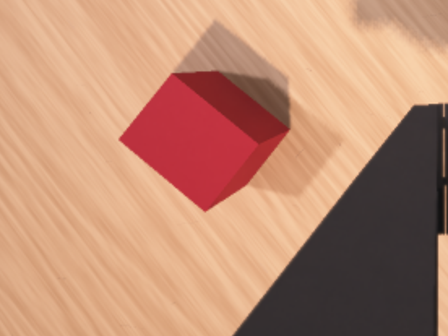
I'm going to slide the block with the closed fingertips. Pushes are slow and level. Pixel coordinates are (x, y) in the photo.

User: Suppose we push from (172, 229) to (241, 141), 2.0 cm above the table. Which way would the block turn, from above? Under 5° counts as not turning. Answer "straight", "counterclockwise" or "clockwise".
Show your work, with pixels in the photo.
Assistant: In the photo, it goes mostly up.
The center of mass is at (212, 134). Projected to the push's height, it's at (204, 136).
The push's line passes right of the center of mass.
Pushing up, right of the center of mass, turns it counterclockwise.
Answer: counterclockwise
